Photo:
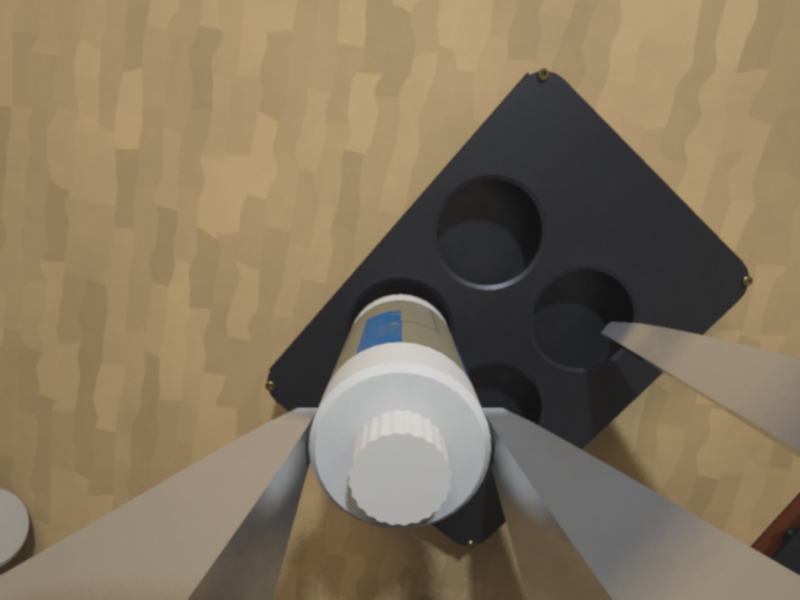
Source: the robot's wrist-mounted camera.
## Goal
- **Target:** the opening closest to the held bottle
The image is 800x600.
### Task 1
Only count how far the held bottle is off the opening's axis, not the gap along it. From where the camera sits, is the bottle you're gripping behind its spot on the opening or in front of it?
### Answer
Behind
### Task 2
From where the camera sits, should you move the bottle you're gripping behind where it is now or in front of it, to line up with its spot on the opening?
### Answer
In front
